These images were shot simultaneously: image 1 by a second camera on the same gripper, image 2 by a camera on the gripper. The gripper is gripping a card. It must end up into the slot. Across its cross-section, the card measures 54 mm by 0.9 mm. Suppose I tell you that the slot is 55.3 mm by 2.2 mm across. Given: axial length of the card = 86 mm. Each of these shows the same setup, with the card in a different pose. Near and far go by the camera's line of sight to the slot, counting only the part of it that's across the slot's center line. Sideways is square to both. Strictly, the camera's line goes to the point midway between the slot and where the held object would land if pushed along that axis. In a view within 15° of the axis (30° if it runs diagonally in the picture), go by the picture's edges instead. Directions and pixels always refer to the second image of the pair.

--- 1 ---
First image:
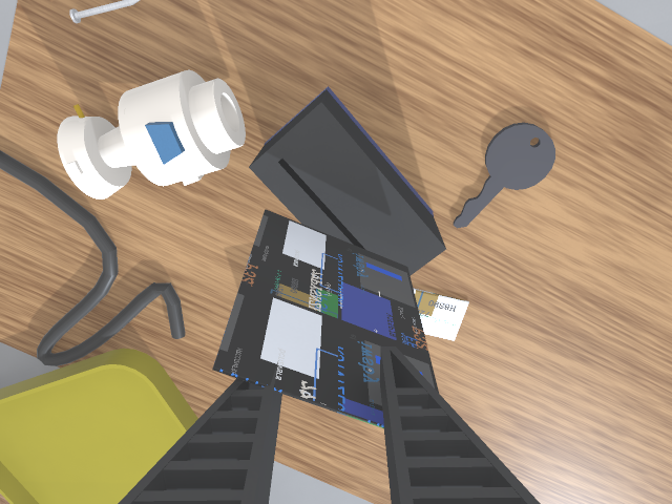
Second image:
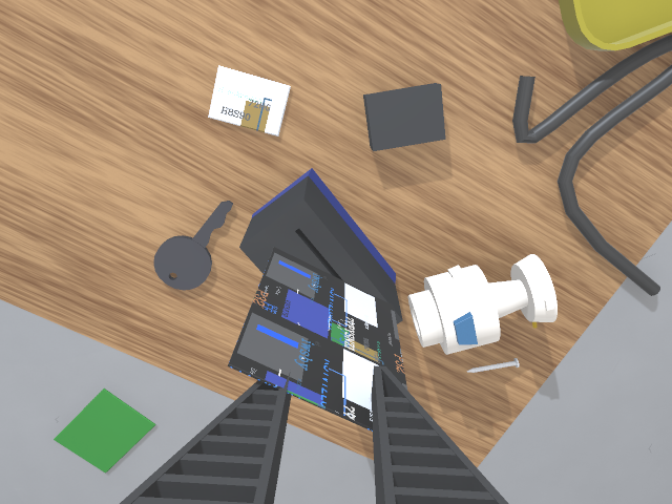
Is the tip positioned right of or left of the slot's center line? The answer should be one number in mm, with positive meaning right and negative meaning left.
-1.7

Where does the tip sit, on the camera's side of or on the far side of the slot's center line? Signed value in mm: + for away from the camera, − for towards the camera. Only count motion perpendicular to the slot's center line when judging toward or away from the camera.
-4.9

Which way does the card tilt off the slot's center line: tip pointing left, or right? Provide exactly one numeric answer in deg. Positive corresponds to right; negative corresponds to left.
1
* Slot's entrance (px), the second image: (338, 278)
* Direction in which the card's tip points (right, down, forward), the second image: [0.02, -0.35, 0.94]
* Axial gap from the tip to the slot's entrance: 8.8 mm

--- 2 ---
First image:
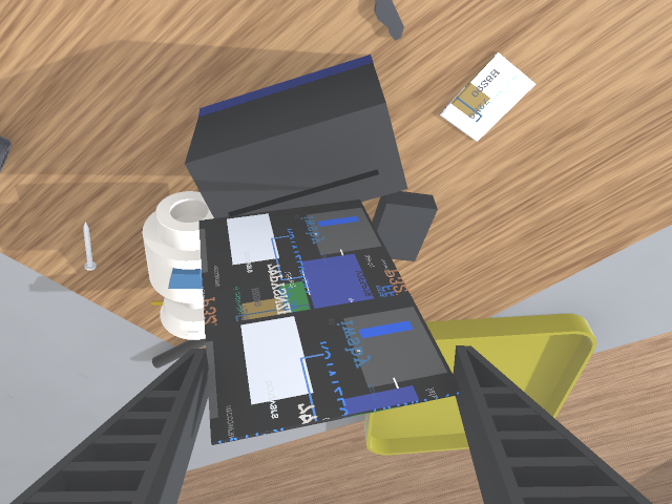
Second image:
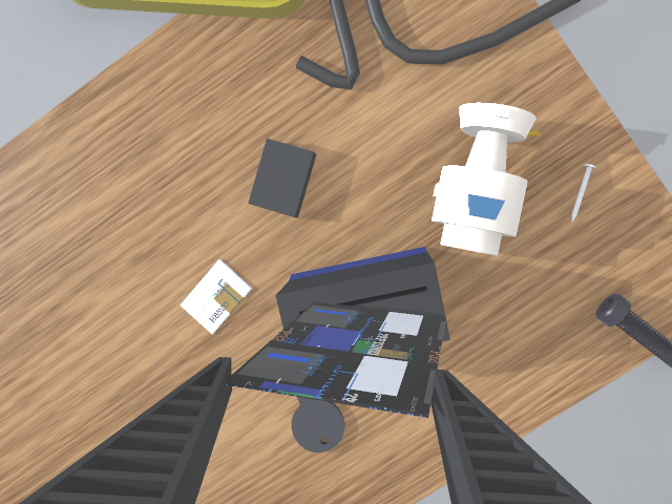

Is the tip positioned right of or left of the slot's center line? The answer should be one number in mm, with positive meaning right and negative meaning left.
6.9

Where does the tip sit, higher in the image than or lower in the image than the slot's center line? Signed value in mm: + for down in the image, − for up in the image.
1.2

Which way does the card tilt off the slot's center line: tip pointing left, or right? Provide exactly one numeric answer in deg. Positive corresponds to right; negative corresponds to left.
10
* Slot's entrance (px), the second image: (362, 301)
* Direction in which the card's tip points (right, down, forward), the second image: [0.24, -0.16, 0.96]
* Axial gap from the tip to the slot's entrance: 10.9 mm

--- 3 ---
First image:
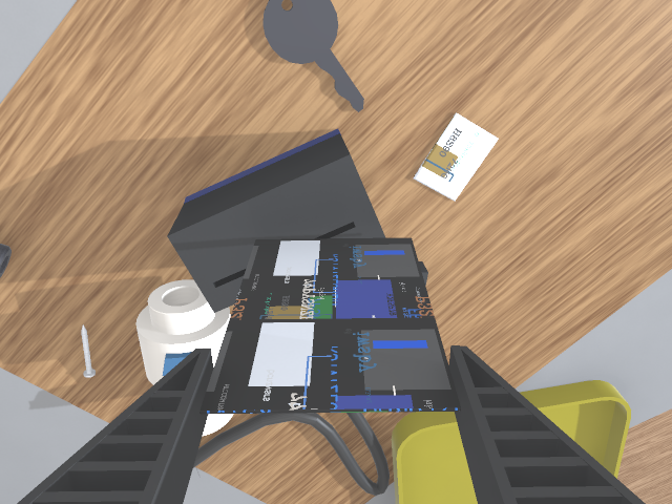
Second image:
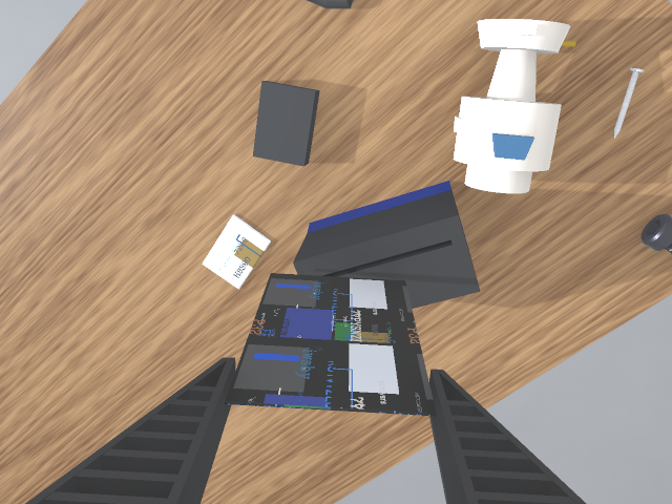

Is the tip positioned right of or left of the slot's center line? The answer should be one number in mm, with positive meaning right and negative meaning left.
-16.9

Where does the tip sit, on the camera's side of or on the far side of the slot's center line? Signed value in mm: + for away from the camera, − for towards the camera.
8.9

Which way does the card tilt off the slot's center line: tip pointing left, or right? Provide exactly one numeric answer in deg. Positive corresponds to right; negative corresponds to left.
-5
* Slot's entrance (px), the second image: (384, 261)
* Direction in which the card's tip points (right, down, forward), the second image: [0.02, -0.35, 0.94]
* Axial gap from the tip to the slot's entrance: 4.6 mm

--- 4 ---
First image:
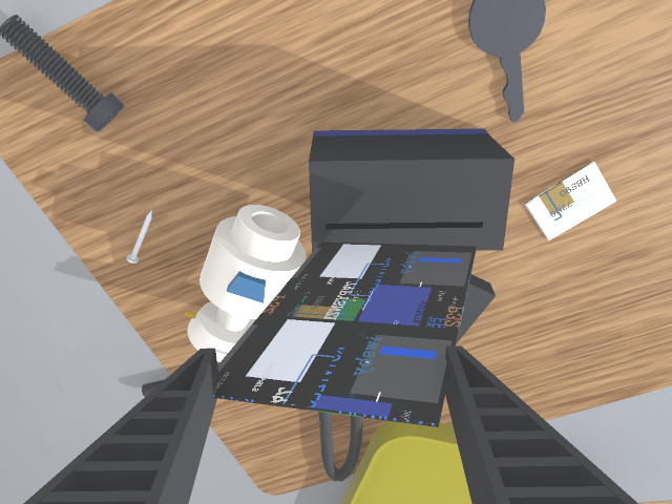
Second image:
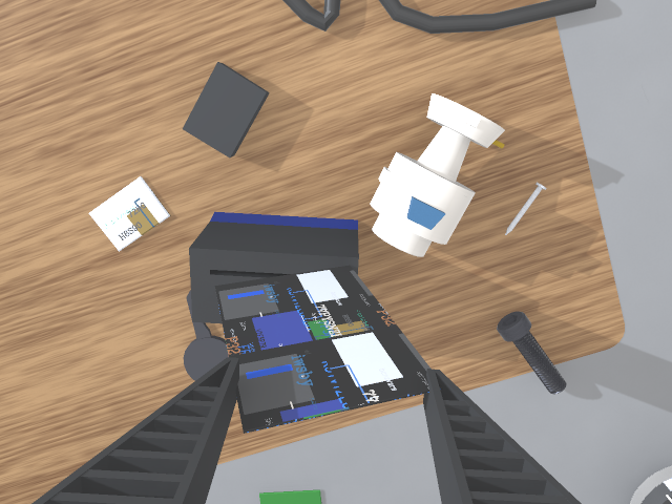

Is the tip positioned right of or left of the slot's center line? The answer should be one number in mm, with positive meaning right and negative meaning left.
2.7

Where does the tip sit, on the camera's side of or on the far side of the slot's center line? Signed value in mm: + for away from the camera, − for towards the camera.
-4.6

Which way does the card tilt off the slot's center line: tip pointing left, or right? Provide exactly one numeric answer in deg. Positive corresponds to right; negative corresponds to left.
-17
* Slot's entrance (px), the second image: (277, 275)
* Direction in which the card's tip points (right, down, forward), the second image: [-0.28, -0.36, 0.89]
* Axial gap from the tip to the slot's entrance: 8.2 mm

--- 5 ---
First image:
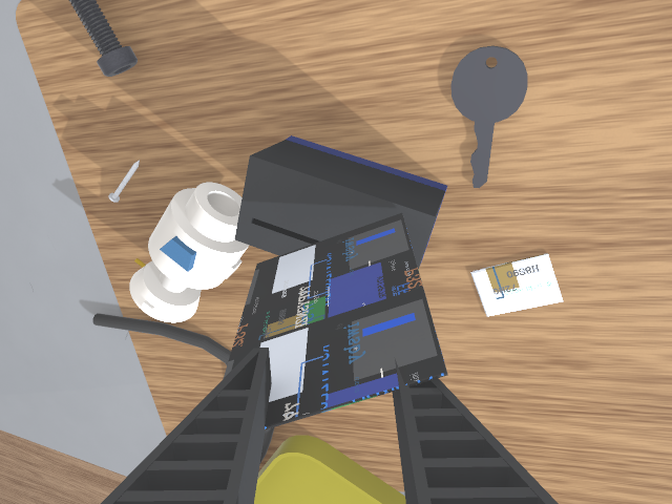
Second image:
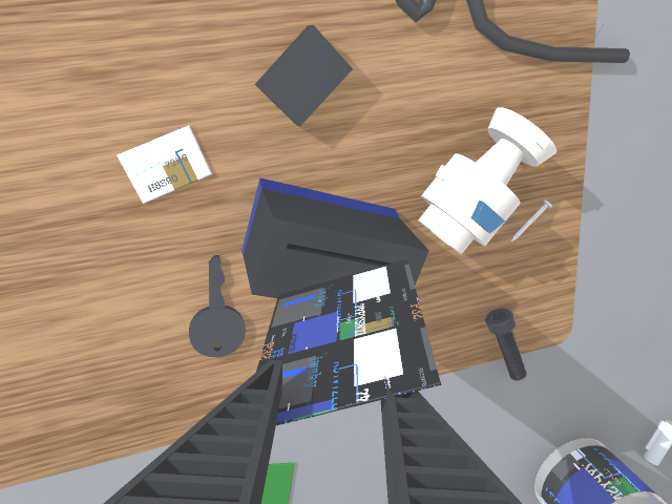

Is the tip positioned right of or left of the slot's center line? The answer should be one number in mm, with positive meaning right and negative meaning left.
-7.1

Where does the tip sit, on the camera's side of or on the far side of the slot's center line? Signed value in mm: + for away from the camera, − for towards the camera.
1.6

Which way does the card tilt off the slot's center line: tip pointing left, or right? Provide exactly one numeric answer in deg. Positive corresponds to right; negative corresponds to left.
11
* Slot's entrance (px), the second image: (351, 258)
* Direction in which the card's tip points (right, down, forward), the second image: [0.02, -0.35, 0.94]
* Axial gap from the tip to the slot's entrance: 7.4 mm
